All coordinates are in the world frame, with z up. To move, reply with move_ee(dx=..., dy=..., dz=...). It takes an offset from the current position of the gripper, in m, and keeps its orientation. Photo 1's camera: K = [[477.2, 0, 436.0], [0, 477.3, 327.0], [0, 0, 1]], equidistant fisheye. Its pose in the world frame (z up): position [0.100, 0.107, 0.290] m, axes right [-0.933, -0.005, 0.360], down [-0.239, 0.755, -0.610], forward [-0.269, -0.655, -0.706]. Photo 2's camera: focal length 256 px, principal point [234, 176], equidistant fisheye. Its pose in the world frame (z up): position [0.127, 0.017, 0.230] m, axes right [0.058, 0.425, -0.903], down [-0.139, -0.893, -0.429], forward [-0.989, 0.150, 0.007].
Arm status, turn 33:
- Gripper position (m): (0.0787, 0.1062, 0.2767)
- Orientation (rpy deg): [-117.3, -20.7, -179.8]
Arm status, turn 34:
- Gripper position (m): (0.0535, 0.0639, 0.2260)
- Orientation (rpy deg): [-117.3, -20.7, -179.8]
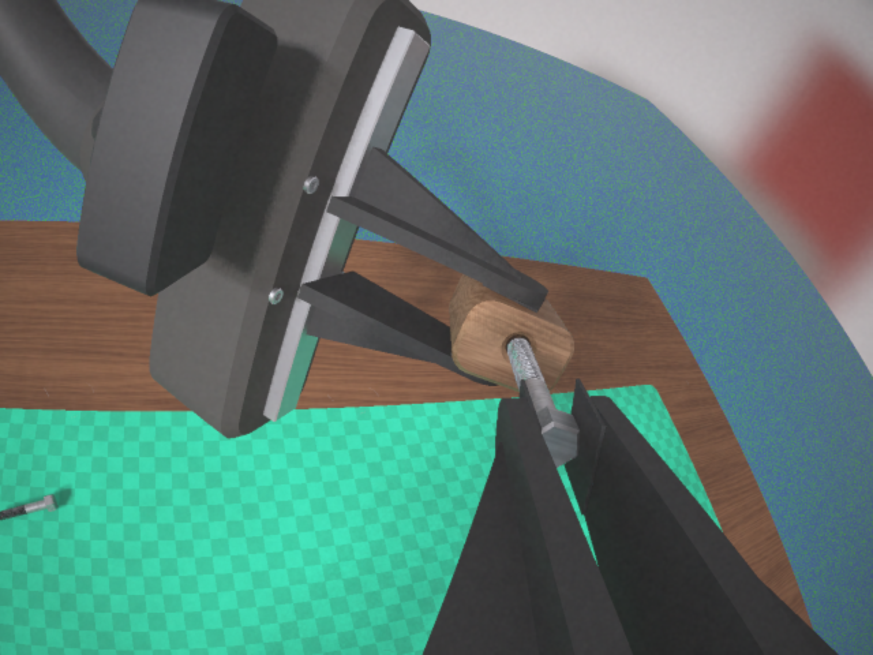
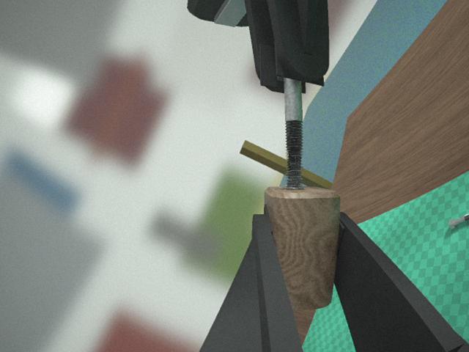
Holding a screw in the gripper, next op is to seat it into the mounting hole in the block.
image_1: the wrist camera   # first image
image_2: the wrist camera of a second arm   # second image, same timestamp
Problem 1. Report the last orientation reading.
[-117.3, -20.7, -179.8]
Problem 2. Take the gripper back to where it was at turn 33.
move_ee(dx=0.0252, dy=0.0423, dz=0.0507)
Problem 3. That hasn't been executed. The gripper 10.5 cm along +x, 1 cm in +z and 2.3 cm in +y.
move_ee(dx=0.1050, dy=0.0230, dz=0.0100)
